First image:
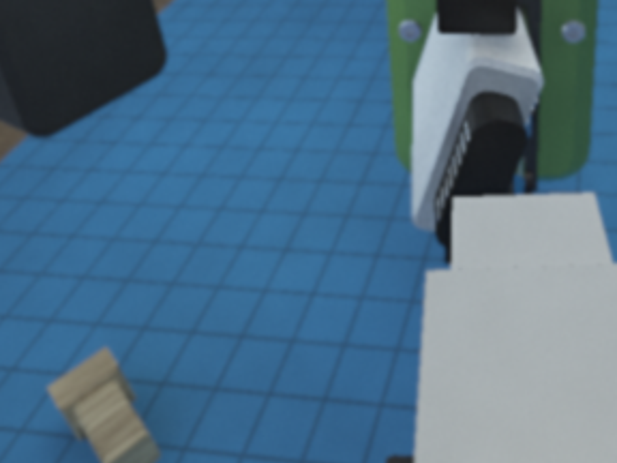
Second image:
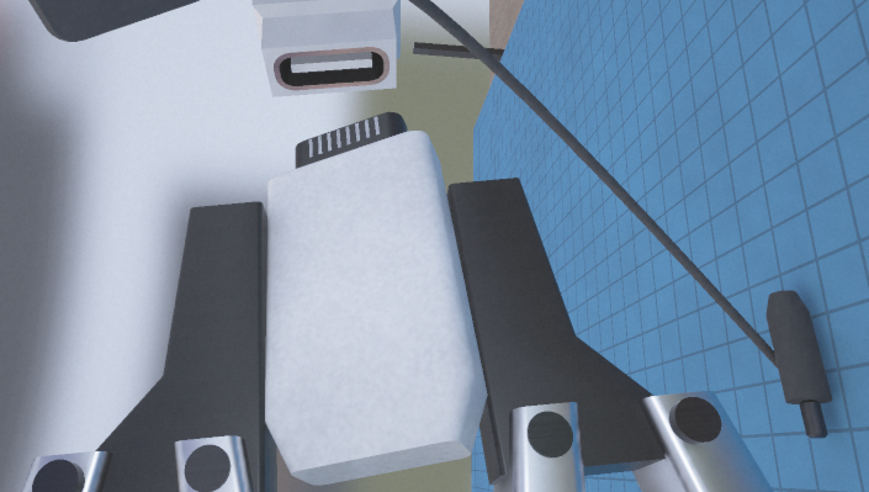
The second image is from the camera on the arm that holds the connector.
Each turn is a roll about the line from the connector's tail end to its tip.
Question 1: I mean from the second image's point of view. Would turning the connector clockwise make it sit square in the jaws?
yes
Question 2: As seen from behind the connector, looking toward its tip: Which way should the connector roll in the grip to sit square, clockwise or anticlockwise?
clockwise
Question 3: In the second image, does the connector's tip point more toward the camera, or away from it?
away
